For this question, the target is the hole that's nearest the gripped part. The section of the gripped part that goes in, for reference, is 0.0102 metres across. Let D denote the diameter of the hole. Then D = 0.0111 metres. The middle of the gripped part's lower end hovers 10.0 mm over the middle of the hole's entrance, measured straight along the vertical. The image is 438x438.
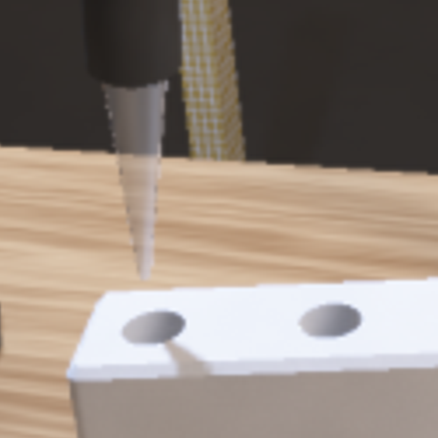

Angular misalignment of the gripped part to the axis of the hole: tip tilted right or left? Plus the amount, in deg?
4° left

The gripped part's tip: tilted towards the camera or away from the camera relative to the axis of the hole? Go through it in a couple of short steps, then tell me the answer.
If it were straight, the gripped part would be seen about 61° from end-on
It's seen about 52° from end-on
Its upper end leans 61 - 52 = 9° towards the camera, so its tip points away from the camera
Answer: away

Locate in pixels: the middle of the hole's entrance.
(153, 327)

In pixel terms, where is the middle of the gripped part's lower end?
(144, 276)

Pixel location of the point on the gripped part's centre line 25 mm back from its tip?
(138, 153)

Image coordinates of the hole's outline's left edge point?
(121, 333)

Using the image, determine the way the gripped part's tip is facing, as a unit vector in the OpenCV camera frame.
[-0.04, 0.88, 0.47]

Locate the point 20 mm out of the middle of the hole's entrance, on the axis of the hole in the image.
(138, 224)

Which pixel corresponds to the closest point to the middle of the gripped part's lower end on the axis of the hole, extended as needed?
(146, 276)

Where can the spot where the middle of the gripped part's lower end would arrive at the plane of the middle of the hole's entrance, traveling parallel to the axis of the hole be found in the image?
(151, 327)
